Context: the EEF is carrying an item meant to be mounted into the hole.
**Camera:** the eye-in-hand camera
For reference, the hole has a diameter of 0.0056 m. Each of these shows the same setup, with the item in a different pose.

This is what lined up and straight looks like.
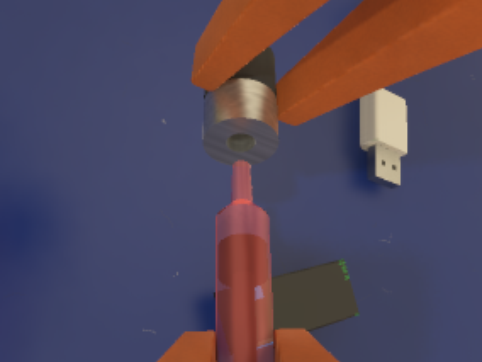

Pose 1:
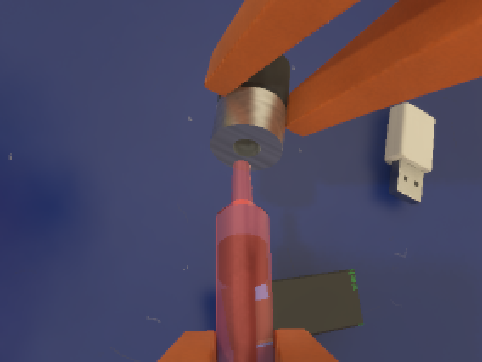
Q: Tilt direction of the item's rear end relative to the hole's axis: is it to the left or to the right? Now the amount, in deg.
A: 7° right
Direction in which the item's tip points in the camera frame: [-0.06, -0.84, 0.54]
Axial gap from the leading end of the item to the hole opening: 8.9 mm

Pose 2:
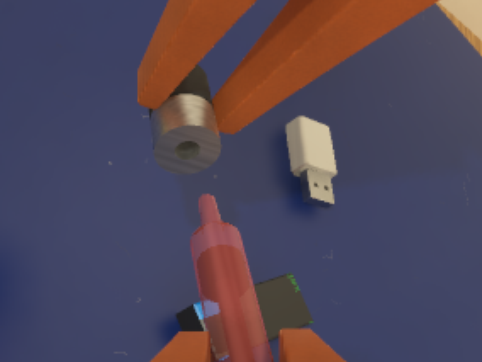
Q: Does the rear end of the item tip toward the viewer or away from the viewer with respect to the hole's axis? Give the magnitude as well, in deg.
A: 9° toward
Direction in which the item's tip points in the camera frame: [-0.23, -0.65, 0.72]
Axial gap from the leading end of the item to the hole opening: 17.6 mm

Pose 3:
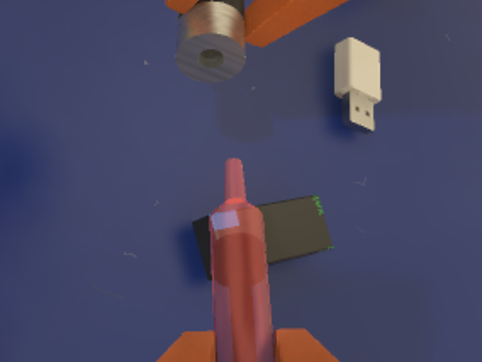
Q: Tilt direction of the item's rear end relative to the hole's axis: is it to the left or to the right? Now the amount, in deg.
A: 2° right
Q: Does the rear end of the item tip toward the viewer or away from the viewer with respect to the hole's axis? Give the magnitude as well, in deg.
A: 1° away
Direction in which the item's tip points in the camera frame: [-0.10, -0.85, 0.52]
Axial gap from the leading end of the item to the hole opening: 28.1 mm

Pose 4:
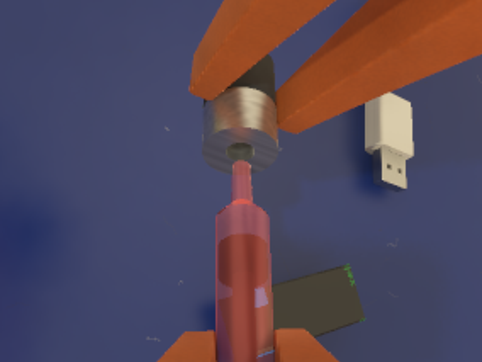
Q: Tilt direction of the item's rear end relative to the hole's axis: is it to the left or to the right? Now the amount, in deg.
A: 0°
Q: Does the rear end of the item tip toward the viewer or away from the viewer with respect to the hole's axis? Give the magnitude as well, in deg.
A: 0°
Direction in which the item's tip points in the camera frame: [-0.06, -0.84, 0.54]
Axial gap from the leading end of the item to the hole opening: 3.7 mm

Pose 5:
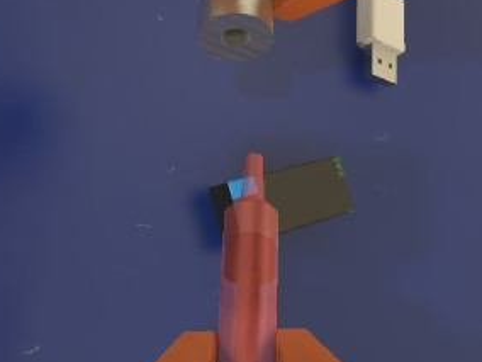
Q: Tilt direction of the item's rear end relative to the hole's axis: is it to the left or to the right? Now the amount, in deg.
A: 3° left
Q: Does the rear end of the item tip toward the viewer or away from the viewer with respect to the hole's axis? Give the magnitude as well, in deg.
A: 3° toward
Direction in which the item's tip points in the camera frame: [0.00, -0.88, 0.48]
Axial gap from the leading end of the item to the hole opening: 23.1 mm

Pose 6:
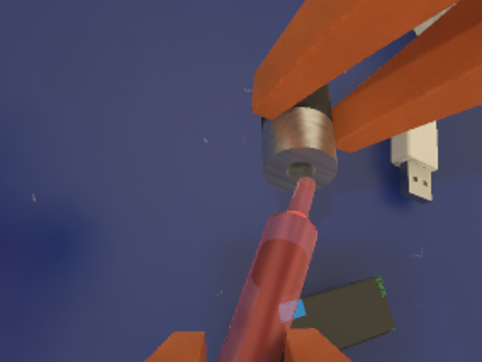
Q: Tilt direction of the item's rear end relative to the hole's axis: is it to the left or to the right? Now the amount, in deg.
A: 17° left
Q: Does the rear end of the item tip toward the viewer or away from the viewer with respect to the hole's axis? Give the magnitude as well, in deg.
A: 8° toward
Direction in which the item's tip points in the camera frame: [0.24, -0.75, 0.62]
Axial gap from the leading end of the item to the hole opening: 4.2 mm

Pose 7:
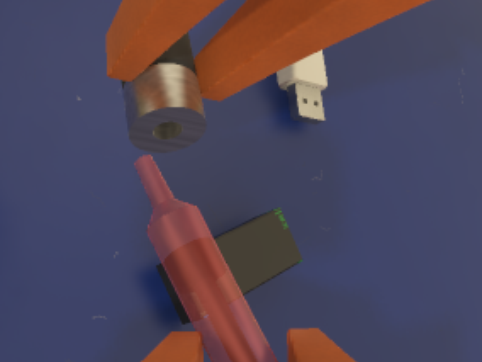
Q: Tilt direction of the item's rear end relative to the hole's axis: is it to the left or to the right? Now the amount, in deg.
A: 16° right
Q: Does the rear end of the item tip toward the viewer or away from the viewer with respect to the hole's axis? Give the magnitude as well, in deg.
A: 11° away
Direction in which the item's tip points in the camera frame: [-0.47, -0.86, 0.19]
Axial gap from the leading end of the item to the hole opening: 9.0 mm
